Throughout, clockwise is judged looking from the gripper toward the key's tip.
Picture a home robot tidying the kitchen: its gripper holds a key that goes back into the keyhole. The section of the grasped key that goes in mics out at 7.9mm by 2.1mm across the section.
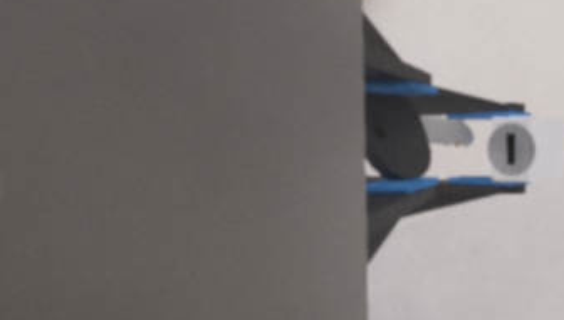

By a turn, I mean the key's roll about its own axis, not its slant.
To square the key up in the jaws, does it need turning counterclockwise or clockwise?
Clockwise
